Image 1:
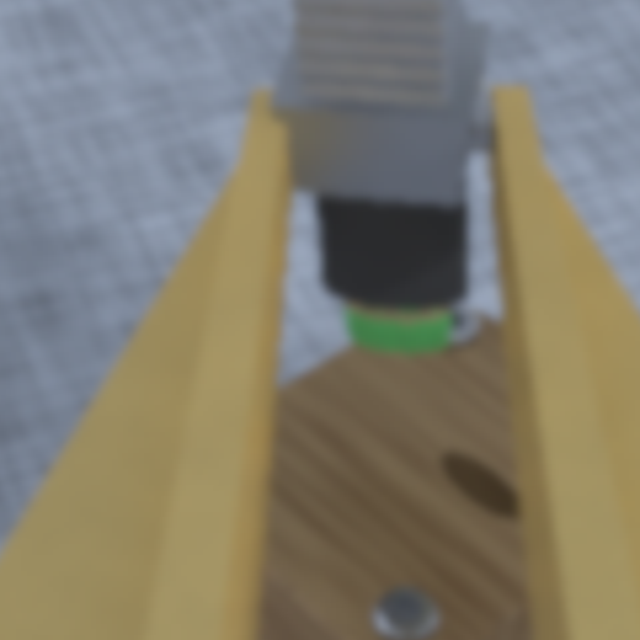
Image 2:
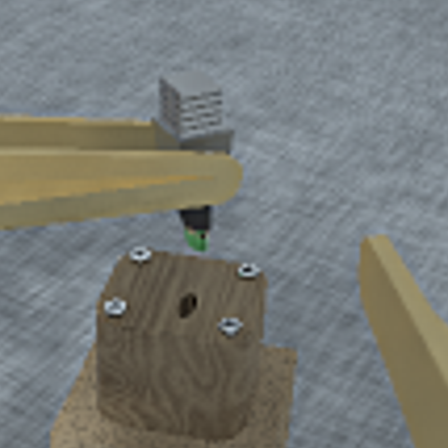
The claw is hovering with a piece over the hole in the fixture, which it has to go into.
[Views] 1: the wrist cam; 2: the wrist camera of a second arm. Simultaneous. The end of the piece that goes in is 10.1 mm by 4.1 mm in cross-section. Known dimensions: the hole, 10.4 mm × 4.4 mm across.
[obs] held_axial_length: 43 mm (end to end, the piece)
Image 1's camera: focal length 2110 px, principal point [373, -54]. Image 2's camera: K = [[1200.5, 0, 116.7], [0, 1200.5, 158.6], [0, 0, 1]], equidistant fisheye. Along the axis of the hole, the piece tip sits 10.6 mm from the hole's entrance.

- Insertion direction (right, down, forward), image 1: [-0.04, 0.84, 0.55]
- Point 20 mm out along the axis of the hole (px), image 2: [189, 237]
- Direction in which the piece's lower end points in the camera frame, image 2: [0.06, 0.90, 0.42]
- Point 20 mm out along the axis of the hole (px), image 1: [498, 328]
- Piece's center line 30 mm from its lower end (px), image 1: [384, 86]

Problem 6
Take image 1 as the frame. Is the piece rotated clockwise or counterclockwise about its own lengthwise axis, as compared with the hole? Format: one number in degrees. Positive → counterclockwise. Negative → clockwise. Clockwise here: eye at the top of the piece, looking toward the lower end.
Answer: 38

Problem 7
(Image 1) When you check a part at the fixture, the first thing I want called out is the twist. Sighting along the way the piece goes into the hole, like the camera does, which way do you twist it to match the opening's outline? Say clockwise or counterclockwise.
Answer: clockwise
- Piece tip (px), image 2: [196, 243]
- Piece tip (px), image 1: [398, 337]
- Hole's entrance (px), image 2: [187, 305]
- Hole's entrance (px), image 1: [482, 485]
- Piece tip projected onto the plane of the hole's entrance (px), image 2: [194, 278]

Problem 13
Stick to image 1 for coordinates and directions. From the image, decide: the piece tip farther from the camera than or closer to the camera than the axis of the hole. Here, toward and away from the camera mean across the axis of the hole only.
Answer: Farther

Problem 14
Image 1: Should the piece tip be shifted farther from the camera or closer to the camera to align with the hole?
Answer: Closer

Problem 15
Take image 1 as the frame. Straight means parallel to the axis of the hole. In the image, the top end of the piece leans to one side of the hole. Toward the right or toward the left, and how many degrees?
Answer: Toward the left, 5°

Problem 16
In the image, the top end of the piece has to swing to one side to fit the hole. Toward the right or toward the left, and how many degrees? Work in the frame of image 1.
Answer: Toward the right, 5°
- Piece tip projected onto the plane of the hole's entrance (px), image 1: [392, 418]
